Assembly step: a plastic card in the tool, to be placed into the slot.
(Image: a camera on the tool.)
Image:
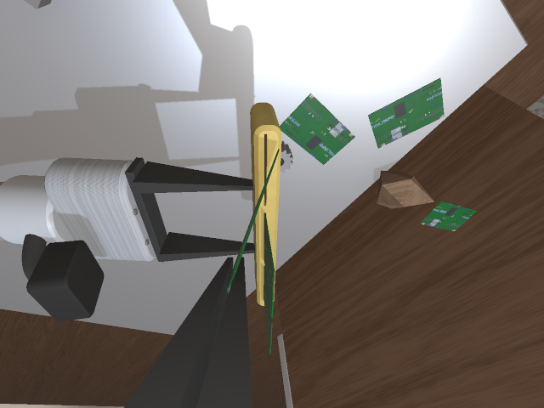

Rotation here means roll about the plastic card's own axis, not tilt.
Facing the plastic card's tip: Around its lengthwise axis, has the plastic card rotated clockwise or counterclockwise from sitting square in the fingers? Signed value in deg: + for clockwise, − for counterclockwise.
-17

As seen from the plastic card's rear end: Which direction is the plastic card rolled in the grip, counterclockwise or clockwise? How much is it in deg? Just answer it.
17° clockwise
